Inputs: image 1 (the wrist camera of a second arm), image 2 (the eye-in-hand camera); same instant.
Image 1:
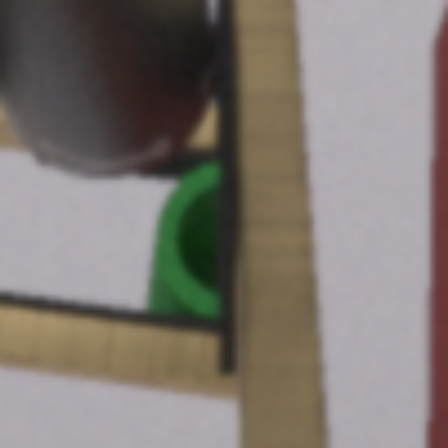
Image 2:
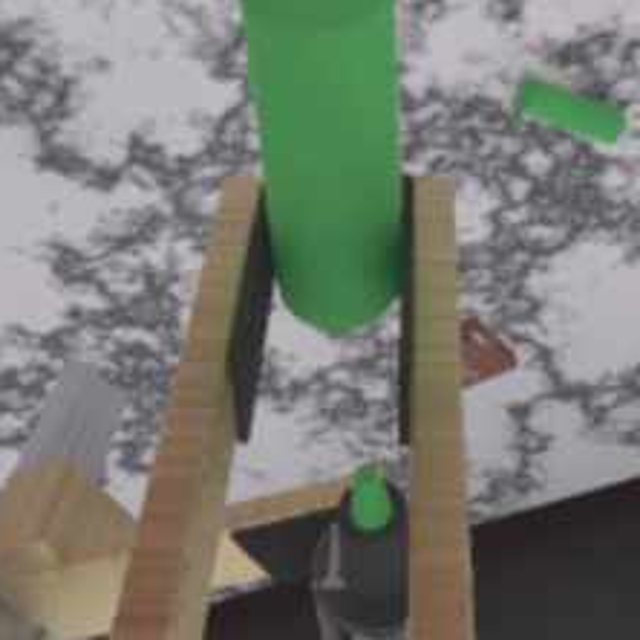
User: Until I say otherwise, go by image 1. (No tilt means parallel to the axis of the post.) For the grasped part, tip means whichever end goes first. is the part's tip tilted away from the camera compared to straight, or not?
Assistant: no
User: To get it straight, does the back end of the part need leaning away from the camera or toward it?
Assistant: Toward the camera
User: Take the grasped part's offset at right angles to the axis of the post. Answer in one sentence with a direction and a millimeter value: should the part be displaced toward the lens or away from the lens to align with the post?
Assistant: It should be displaced 3.3 mm away from the lens.
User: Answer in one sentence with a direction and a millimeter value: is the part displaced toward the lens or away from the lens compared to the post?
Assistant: It is displaced 3.3 mm toward the lens.
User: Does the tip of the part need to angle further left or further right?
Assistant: Further left
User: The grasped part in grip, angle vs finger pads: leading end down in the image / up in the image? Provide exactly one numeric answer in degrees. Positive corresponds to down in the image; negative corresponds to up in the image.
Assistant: -1
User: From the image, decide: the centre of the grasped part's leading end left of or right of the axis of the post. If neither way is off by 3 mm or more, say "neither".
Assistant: right
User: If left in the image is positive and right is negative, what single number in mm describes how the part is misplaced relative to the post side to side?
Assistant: -6.2 mm
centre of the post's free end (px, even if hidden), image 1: [131, 140]
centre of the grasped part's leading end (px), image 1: [230, 238]
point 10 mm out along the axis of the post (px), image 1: [143, 178]
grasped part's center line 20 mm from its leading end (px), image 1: [217, 276]
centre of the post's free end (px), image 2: [365, 473]
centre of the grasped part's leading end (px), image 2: [340, 278]
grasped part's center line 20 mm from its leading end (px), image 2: [329, 148]
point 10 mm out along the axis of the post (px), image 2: [356, 412]
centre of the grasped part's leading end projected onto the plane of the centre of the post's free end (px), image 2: [362, 421]
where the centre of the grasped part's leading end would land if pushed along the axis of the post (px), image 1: [214, 158]
